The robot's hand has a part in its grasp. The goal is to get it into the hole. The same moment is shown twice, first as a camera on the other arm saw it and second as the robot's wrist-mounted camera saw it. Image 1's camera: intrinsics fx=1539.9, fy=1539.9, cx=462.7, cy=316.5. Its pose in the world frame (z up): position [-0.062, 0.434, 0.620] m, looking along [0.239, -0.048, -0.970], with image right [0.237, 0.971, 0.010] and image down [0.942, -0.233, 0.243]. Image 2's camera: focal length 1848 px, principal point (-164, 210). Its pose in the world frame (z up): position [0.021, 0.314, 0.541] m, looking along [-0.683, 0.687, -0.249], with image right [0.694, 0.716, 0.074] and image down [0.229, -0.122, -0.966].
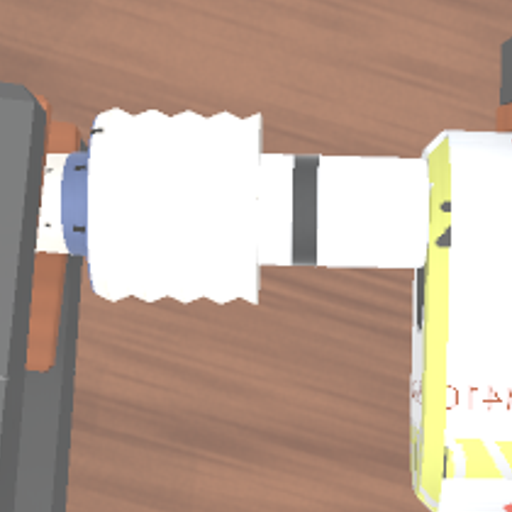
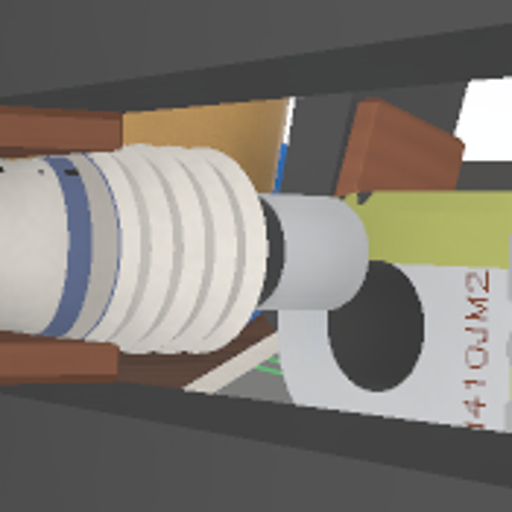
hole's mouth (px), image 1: (420, 274)
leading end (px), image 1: (424, 213)
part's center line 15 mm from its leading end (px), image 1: (216, 208)
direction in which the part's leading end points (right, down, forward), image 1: [0.99, 0.02, 0.10]
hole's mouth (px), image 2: (374, 325)
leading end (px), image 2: (328, 253)
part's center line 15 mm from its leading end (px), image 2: (160, 249)
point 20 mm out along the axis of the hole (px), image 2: (140, 327)
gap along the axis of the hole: 0.2 mm
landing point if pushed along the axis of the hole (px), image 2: (330, 253)
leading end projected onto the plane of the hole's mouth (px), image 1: (426, 213)

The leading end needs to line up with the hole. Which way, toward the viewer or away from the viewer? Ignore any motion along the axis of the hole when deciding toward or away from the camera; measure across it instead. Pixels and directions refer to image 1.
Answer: away

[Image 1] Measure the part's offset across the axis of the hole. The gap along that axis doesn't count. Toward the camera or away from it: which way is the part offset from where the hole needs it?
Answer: Toward

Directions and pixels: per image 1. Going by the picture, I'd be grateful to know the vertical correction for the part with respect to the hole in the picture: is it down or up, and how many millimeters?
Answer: Down, 4.5 mm

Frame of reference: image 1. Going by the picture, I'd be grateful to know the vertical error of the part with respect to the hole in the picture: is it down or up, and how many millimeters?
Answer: Up, 4.5 mm

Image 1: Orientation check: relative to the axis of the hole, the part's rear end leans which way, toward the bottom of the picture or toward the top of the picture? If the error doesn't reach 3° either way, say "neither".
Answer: neither
